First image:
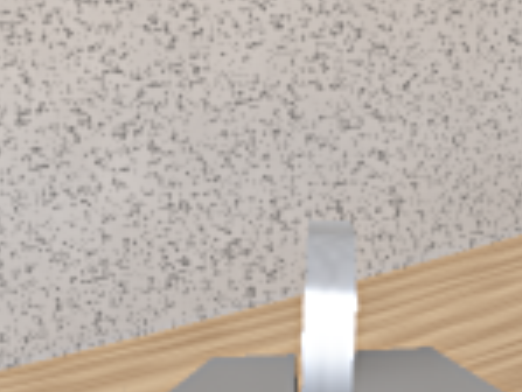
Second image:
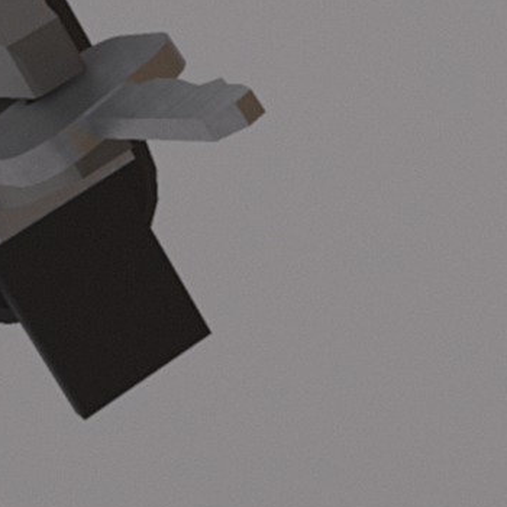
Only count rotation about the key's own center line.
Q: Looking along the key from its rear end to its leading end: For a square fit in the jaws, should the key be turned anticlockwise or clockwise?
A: Anticlockwise
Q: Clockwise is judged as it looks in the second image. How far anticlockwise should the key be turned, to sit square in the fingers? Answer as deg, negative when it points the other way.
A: -5.1
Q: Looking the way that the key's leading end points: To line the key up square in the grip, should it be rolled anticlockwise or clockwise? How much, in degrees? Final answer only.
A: Anticlockwise, 5.1 degrees
